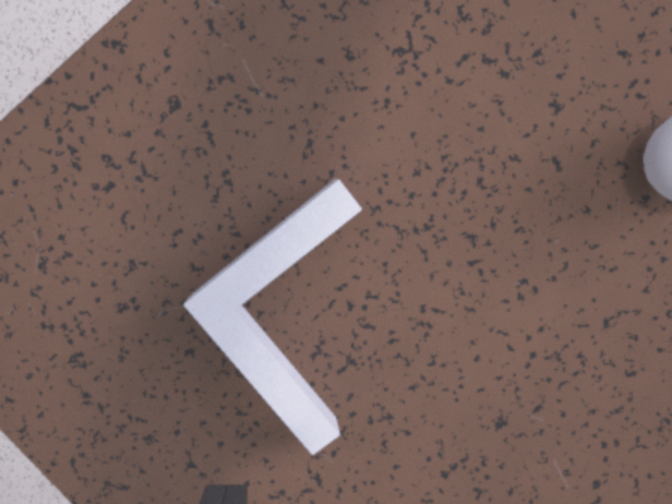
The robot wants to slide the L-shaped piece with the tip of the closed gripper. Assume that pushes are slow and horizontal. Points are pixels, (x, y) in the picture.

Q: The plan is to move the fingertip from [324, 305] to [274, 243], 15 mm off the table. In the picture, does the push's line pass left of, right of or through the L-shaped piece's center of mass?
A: Right of it

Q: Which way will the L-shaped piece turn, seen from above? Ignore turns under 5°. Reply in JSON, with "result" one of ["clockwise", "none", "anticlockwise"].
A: {"result": "anticlockwise"}
